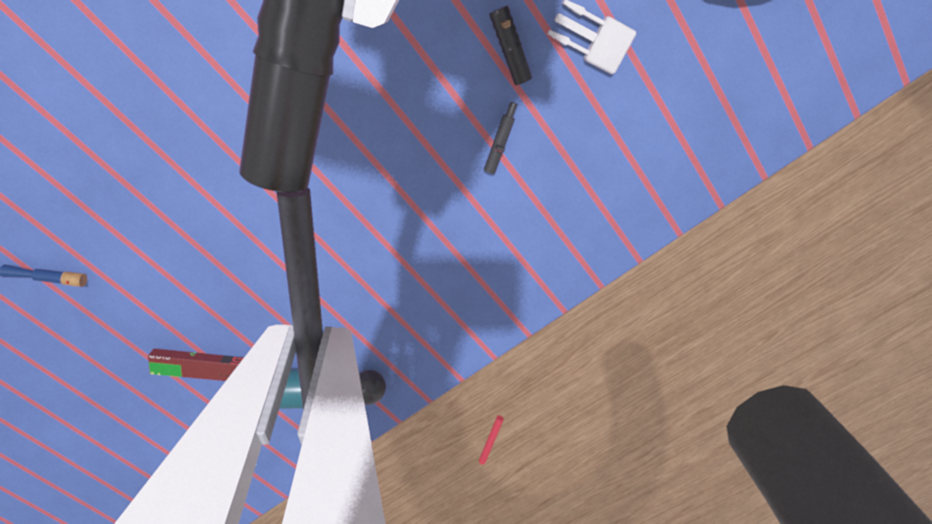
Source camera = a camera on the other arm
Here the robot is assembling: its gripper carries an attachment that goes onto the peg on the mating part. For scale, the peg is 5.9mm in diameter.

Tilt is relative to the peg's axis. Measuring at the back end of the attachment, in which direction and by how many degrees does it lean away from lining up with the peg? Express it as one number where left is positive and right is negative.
-15°

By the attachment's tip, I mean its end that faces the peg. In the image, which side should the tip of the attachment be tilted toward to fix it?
Right

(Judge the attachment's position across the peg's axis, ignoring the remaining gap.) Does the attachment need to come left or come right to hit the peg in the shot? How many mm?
Right, 2.8 mm

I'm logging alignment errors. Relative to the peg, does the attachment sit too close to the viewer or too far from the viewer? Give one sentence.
It sits too close to the viewer.

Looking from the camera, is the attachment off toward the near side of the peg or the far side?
Near side
